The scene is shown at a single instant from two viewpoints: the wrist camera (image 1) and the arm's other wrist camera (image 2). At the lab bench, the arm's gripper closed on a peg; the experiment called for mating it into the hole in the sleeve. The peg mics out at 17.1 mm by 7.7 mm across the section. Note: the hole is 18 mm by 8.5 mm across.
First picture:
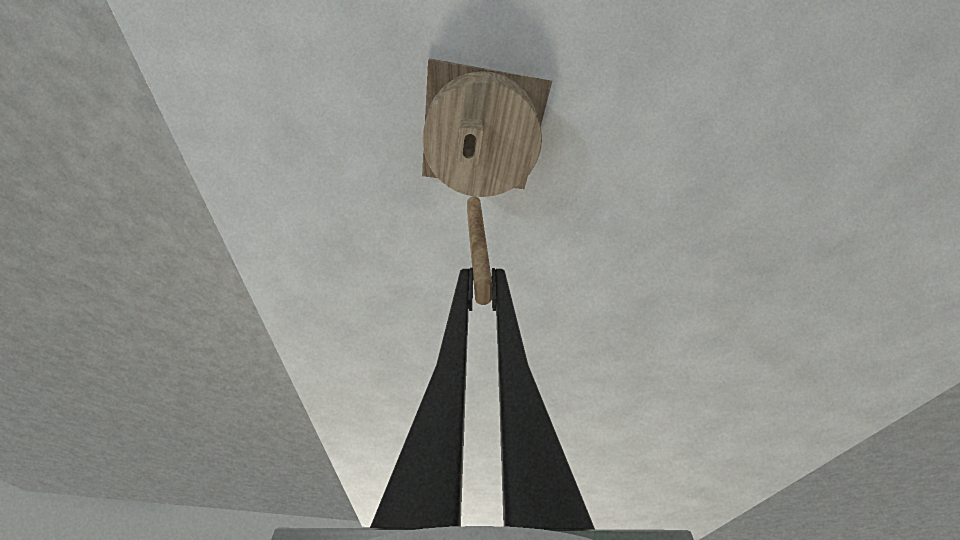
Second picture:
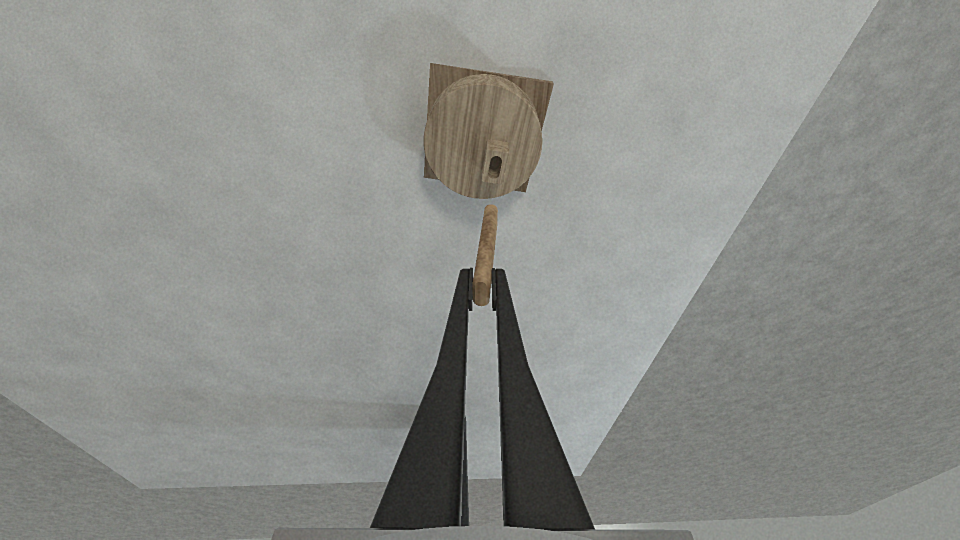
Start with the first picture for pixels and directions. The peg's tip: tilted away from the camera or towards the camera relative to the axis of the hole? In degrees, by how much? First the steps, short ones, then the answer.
Tip at (473,208)
50 mm back along its center line: (480,268)
If it were straight, that would be at (473,266)
The difference has a component of 2.5 px away from the camera
At about 1.58 px/mm, that's 2.5 / 1.58 = 1.6 mm
Its tail end leans asin(1.6 / 50) = 2° that way, so its tip points towards the camera
Answer: Towards, 2 degrees
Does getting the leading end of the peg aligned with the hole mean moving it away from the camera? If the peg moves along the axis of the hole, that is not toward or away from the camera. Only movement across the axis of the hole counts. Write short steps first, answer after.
The first picture: tip at (473,208), hole at (469,146)
The second picture: tip at (491,216), hole at (495,167)
Let g be the gap along the axis, d the offset away from the first picture's camera, and s the offset to the right in the first picture
s ≈ 3.2 mm
In the first picture it looks 33.2 mm out along the axis: 0.41 g + 0.91 d - 0.01 s = 33.2
In the second picture it looks 27.2 mm out along the axis: 0.44 g - 0.9 d - 0.07 s = 27.2
Solving: g = 71.3 mm, d = 4.4 mm
Answer: No
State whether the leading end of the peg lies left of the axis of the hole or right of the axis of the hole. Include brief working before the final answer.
Tip at (473,208), hole at (469,146)
Gap along the axis ≈ 71.6 mm
Pushed straight in, it lands at (473,152)
Its miss has a component of 4.5 px right
Scale that way ≈ 1.42 px/mm
Offset = 4.5 / 1.42 = 3.2 mm
Answer: Right
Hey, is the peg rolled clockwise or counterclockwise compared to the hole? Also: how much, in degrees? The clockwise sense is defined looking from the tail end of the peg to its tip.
Counterclockwise, 9 degrees
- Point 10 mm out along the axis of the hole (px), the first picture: (469,152)
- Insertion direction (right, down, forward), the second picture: [0.02, -0.66, 0.75]
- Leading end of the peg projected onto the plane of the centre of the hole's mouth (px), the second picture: (490,161)
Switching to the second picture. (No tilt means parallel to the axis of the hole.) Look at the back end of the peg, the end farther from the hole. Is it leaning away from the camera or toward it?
Toward it
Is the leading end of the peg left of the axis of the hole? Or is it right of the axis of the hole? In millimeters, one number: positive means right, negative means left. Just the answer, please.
-2.9
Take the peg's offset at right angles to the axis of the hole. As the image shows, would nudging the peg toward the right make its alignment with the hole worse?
No
